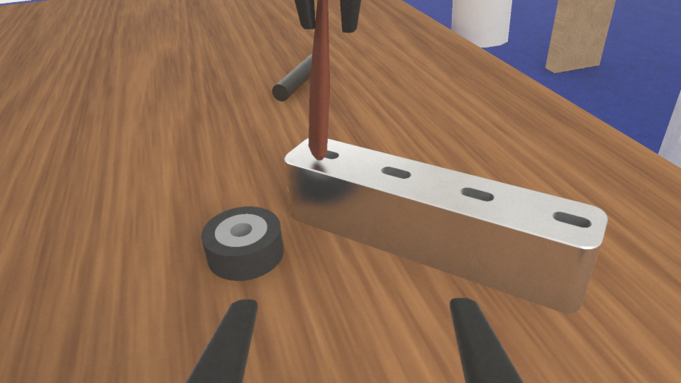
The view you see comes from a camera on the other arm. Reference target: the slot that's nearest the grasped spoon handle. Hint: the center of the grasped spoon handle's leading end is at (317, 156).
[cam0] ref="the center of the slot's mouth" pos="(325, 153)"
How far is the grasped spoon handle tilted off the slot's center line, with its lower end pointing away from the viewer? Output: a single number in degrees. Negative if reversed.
-1
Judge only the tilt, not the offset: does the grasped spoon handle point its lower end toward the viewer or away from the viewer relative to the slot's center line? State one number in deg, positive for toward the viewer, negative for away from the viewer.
1
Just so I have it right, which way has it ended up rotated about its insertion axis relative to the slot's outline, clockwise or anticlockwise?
Clockwise
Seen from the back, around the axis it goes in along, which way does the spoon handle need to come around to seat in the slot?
Counterclockwise
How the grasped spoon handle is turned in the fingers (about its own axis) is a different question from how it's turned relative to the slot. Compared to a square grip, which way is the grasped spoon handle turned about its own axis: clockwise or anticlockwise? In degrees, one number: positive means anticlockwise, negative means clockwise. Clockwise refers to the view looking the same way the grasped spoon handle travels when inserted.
-31
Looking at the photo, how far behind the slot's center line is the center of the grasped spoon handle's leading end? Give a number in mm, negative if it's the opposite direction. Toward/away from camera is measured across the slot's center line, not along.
-6.3
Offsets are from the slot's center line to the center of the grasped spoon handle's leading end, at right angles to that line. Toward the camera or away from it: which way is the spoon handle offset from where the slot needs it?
Toward
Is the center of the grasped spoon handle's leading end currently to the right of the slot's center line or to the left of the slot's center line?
left
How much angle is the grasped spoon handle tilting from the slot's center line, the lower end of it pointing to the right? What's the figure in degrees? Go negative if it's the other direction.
-6
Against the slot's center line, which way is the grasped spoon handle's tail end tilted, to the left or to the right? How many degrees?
6° right
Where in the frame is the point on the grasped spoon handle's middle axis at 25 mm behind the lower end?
(318, 110)
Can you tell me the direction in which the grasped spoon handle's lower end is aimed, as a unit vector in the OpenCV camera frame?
[-0.05, 0.83, 0.55]
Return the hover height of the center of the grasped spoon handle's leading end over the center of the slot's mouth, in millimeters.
2.5
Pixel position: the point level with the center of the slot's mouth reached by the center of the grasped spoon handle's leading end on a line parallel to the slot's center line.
(317, 160)
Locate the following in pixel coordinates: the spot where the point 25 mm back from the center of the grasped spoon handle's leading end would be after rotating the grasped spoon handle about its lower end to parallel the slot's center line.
(313, 111)
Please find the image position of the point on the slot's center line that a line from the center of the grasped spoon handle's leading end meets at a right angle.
(325, 149)
